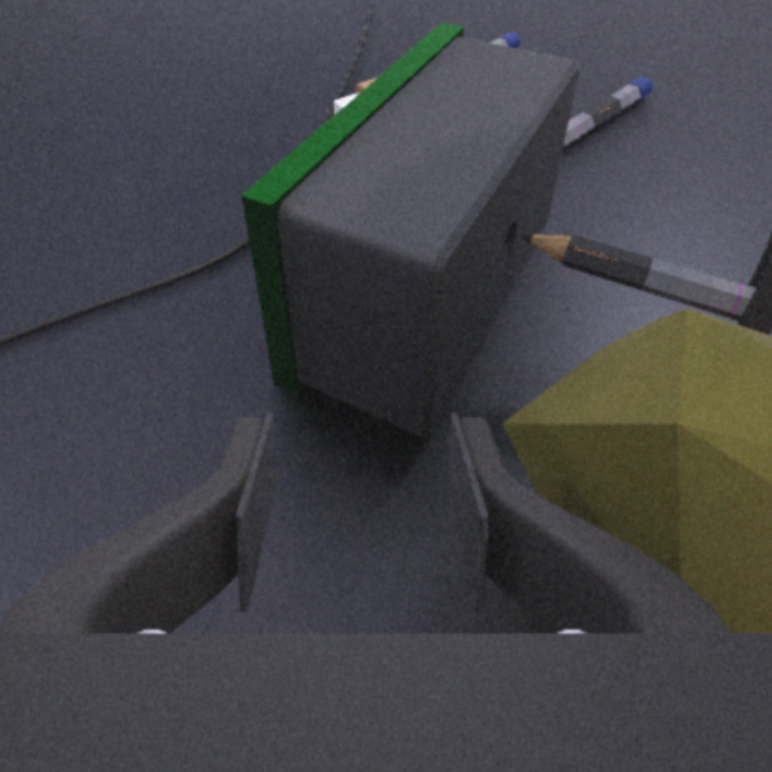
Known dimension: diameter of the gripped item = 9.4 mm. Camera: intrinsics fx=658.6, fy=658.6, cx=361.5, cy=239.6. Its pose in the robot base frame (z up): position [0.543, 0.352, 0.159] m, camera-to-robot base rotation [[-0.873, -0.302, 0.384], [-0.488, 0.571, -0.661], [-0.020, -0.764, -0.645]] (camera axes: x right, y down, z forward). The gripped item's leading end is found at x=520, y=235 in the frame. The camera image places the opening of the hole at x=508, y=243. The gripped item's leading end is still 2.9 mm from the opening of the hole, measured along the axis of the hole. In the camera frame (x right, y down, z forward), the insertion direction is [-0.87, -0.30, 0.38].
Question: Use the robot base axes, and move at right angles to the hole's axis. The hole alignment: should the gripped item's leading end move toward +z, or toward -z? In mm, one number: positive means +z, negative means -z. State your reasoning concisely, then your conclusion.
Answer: Move toward the bottom of the picture ≈ 3.2 mm, along [0.00, 0.64, -0.77]
Move further from the camera ≈ 1.0 mm, along [0.00, -0.77, -0.64]
z: 3.2 × -0.77 + 1.0 × -0.64 = -3.1 mm
Answer: -3.1

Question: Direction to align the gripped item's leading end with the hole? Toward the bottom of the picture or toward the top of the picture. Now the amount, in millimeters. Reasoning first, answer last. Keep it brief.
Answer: Leading end at x=520, y=235, hole at x=508, y=243
Gap along the axis ≈ 2.9 mm
Pushed straight in, it lands at x=511, y=232
Its miss has a component of 11.0 px toward the top of the picture
Scale that way ≈ 3.46 px/mm
Offset = 11.0 / 3.46 = 3.2 mm
Answer: 3.2 mm down

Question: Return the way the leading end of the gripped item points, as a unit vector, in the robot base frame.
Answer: [1.00, 0.02, 0.01]

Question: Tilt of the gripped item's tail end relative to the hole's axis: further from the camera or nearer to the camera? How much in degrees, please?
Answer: 1 degree further

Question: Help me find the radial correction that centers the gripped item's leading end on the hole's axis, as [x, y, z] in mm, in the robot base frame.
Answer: [0.0, 1.3, -3.1]

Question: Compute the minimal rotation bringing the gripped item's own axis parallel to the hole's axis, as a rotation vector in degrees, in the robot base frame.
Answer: [0, 1, -1]

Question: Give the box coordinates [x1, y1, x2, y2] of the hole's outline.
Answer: [499, 221, 516, 266]

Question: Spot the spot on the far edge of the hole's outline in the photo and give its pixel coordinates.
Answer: x=512, y=244

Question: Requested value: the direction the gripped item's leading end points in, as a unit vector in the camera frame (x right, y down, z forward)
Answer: [-0.88, -0.30, 0.36]

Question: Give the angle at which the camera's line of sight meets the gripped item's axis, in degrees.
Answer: 81

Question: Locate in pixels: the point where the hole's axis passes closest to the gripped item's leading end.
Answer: x=517, y=246

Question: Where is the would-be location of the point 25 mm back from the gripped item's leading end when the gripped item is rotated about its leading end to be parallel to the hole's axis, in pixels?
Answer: x=609, y=263
